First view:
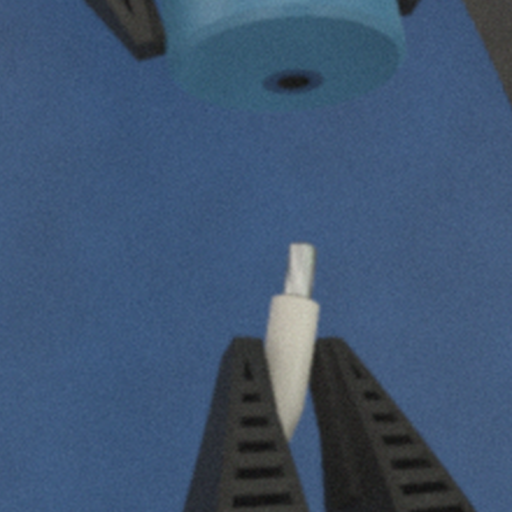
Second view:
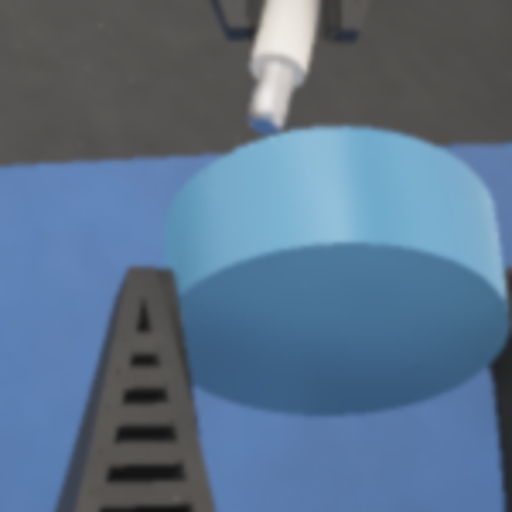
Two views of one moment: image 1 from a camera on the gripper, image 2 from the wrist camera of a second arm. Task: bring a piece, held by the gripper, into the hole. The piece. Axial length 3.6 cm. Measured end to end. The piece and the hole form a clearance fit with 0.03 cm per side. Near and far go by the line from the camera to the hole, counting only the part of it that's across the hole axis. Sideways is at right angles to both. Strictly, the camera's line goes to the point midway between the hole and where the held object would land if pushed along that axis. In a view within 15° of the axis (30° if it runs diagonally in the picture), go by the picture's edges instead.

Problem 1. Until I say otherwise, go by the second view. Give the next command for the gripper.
Tilt the piece's rear end 14 deg to the left, pivoting on its tip. Move the piece 4.6 mm to the right and 9.2 mm nearer to the camera. Then guide it straight in.
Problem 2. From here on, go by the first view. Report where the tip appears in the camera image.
[303, 245]
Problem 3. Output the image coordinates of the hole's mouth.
[293, 82]
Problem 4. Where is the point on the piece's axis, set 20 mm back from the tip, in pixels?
[288, 352]
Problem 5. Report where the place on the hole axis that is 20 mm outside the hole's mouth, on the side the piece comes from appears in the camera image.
[306, 190]
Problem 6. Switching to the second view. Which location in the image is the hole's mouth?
[302, 246]
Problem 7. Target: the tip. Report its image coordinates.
[264, 126]
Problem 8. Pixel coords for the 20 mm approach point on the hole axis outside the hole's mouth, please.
[295, 124]
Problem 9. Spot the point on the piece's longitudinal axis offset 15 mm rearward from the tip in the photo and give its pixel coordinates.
[282, 51]
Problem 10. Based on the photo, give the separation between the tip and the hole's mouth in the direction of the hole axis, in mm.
27.4 mm
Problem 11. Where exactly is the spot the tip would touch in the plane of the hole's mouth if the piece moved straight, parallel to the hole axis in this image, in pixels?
[269, 284]
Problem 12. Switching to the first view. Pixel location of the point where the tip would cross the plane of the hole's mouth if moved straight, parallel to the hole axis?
[288, 103]
